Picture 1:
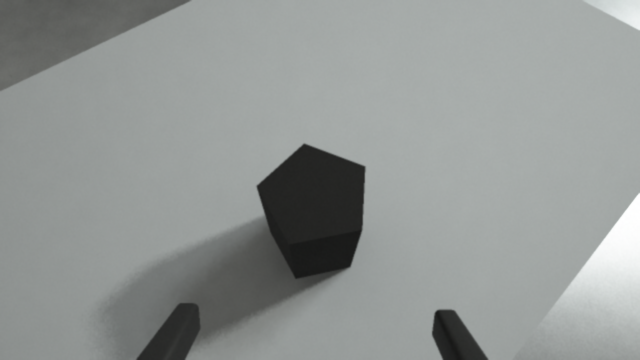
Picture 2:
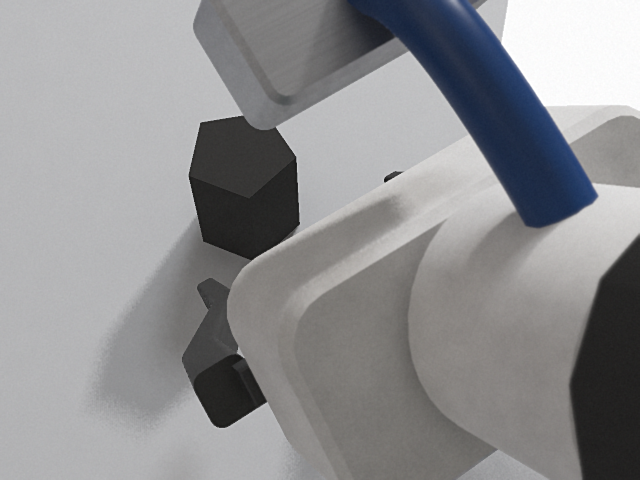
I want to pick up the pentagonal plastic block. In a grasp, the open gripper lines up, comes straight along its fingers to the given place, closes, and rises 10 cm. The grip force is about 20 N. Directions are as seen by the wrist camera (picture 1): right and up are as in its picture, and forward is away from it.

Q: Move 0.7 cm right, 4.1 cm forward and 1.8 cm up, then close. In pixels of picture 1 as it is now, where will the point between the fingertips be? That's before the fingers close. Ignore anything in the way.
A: (335, 237)

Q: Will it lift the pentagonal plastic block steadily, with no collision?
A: Yes.

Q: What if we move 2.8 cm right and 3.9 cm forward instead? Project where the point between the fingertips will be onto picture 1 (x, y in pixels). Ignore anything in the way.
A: (387, 283)

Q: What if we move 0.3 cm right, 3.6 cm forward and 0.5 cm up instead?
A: (325, 273)

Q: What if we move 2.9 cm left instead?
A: (218, 320)

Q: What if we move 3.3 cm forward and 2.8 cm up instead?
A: (317, 214)

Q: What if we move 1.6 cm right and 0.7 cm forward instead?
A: (367, 312)
